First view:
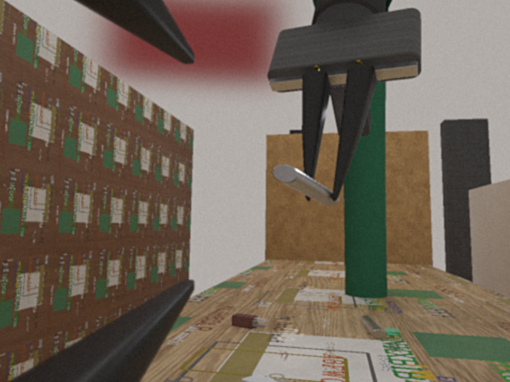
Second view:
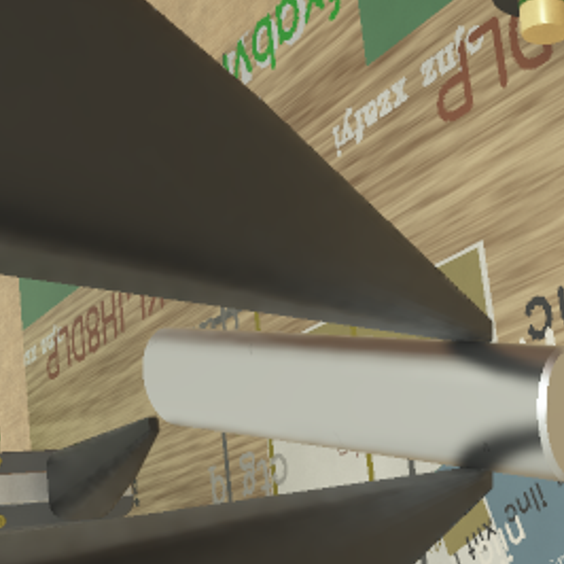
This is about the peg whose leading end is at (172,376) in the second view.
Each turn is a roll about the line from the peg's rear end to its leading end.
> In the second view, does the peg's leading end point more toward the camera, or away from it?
away

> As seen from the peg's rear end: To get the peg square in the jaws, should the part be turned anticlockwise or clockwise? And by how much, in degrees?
15.2 degrees clockwise

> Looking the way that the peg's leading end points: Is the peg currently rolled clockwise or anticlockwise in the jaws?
anticlockwise

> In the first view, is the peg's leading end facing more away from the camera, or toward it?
toward

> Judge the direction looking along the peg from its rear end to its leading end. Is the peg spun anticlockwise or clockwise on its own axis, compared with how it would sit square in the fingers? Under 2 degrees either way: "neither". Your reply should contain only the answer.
anticlockwise
